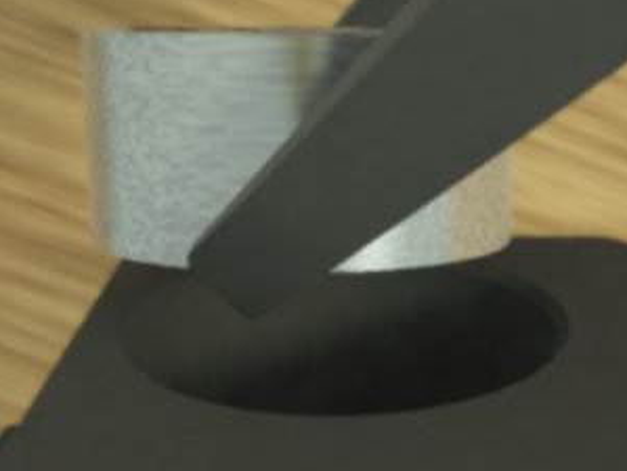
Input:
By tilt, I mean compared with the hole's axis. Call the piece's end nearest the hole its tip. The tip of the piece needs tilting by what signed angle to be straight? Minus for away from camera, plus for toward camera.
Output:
-9°
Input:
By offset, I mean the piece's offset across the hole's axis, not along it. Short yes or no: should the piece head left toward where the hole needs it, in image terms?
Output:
No
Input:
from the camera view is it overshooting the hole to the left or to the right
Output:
to the left
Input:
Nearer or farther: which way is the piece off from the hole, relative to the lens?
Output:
Farther
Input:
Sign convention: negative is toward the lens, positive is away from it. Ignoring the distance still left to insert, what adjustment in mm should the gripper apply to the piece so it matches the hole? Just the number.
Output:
-6.2
